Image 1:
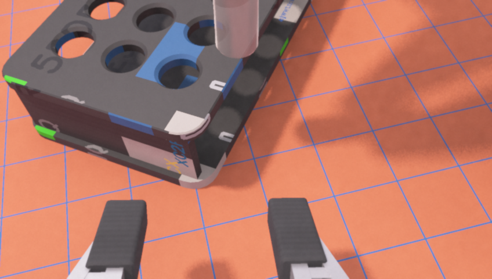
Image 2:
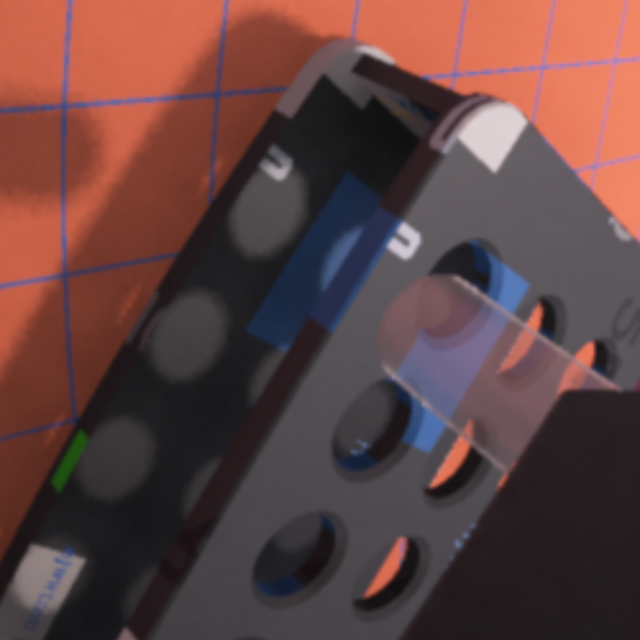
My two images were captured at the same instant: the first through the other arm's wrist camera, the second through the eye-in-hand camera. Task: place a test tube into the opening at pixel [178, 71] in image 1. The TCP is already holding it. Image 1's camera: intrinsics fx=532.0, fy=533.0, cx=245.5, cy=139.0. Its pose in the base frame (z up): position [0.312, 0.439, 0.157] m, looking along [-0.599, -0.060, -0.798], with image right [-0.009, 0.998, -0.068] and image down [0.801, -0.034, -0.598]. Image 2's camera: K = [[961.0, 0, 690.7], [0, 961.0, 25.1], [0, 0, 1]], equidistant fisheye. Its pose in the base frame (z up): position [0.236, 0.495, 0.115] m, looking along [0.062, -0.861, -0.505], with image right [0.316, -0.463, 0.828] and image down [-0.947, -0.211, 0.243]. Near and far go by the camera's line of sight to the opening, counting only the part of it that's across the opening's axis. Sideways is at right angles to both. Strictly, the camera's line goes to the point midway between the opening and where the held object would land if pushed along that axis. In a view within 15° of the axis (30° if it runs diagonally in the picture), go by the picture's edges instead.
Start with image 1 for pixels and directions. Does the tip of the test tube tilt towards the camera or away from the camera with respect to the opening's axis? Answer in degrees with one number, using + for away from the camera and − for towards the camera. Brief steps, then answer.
If it were straight, the test tube would be seen about 47° from end-on
It's seen about 51° from end-on
Its tail end leans 51 - 47 = 4° away from the camera, so its tip points towards the camera
Answer: -4
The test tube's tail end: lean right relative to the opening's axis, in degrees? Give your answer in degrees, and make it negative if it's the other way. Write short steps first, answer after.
Tip at (237, 45)
10 mm back along its center line: (236, 14)
If it were straight, that would be at (233, 16)
The difference has a component of 2.9 px right
At about 3.96 px/mm, that's 2.9 / 3.96 = 0.7 mm
Its tail end leans asin(0.7 / 10) = 4° that way, so its tip points left
Answer: 4
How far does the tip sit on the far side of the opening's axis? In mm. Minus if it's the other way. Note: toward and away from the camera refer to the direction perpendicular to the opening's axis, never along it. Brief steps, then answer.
Image 1: tip at (237, 45), opening at (178, 71)
Image 2: tip at (421, 323), opening at (461, 295)
Let g be the gap along the axis, d the offset away from image 1's camera, and s the offset to the right in image 1
s ≈ 17.2 mm
In image 1 it looks 3.0 mm out along the axis: 0.71 g + 0.7 d - 0.05 s = 3.0
In image 2 it looks 4.2 mm across the axis (down is positive): 0.86 d + 0.5 s = 4.2
Solving: g = 10.5 mm, d = -5.1 mm
Answer: -5.1
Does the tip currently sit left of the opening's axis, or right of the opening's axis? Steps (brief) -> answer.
Tip at (237, 45), opening at (178, 71)
Gap along the axis ≈ 10.7 mm
Pushed straight in, it lands at (240, 73)
Its miss has a component of 60.4 px right
Scale that way ≈ 3.52 px/mm
Offset = 60.4 / 3.52 = 17.2 mm
Answer: right
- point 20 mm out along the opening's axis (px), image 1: (165, 16)
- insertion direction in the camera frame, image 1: [0.07, 0.60, 0.80]
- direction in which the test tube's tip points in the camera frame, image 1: [0.00, 0.66, 0.75]
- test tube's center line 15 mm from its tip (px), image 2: (532, 409)
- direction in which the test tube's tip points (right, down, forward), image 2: [-0.77, -0.30, 0.56]
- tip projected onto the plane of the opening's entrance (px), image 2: (350, 276)
